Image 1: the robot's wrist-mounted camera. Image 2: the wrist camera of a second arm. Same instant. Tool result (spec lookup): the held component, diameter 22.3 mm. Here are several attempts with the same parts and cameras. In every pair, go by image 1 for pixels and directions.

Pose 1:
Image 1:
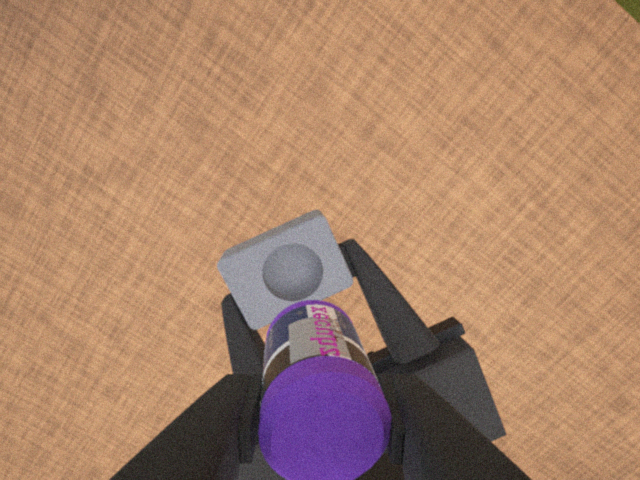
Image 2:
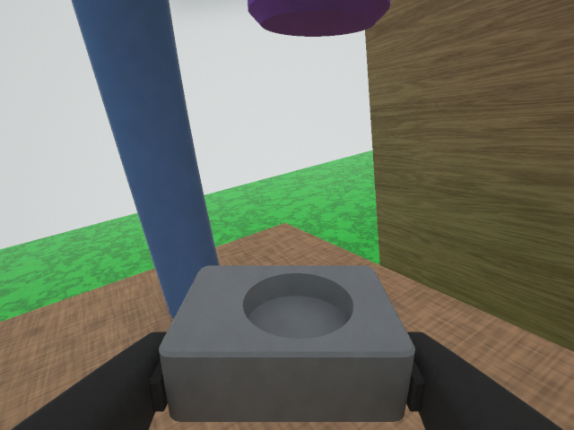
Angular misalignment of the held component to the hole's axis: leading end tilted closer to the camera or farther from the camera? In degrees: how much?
0°

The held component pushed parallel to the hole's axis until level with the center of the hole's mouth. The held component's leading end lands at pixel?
[299, 271]

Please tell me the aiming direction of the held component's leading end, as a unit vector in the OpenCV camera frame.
[-0.11, -0.23, 0.97]

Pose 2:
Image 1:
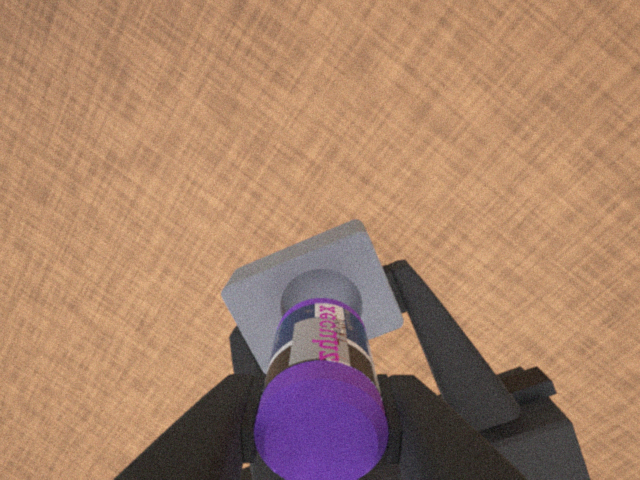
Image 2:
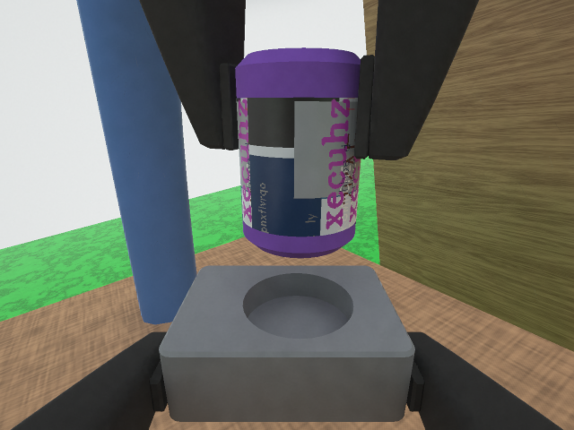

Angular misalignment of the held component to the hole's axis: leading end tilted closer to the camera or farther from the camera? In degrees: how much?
0°

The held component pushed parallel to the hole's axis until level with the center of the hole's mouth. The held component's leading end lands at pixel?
[321, 307]

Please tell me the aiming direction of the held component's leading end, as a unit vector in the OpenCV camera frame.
[0.00, -0.28, 0.96]

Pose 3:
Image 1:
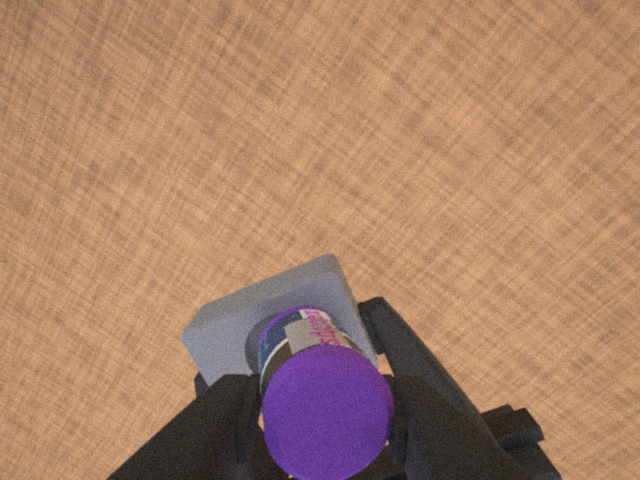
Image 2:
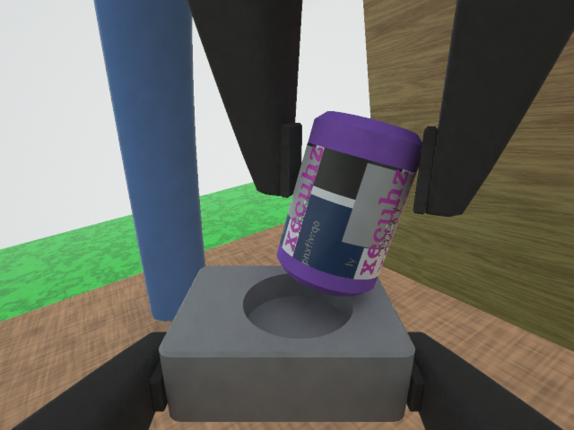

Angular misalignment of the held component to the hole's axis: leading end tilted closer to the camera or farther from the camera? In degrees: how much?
12° farther

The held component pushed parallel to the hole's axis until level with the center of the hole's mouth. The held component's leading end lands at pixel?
[303, 336]

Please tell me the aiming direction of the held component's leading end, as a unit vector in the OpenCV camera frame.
[-0.20, -0.09, 0.98]
